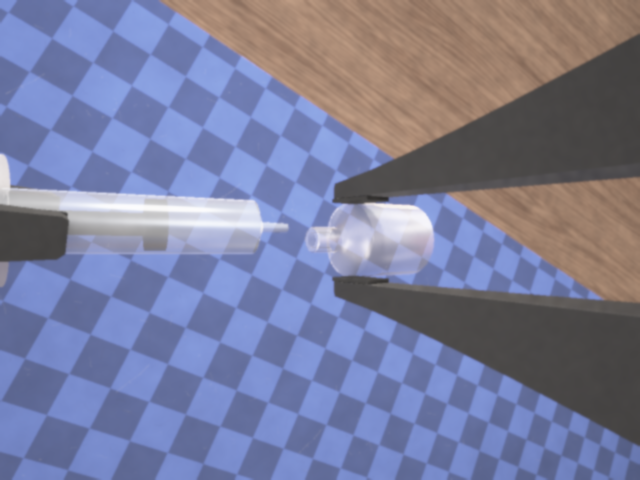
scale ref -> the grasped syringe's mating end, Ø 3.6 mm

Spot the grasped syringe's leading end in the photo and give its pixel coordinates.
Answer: x=286, y=228
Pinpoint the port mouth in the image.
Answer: x=311, y=240
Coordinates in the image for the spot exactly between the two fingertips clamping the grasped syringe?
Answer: x=61, y=223
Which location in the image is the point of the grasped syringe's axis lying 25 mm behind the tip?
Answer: x=214, y=226
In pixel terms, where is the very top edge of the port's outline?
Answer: x=311, y=232
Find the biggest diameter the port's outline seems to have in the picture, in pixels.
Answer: 15
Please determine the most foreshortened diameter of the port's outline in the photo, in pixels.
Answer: 8
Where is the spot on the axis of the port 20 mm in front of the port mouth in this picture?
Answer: x=261, y=240
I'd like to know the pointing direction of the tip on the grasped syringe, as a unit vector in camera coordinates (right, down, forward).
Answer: [0.90, 0.01, 0.43]
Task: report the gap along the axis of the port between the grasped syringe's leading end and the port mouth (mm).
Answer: 11.1
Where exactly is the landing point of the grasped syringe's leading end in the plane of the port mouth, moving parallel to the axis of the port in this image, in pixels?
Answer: x=313, y=228
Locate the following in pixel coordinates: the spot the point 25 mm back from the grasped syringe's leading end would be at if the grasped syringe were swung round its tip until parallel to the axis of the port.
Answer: x=217, y=226
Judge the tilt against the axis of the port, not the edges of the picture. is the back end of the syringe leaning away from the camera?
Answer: yes
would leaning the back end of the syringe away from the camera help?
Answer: no
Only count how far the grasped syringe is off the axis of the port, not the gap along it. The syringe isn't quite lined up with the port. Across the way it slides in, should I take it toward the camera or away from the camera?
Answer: away
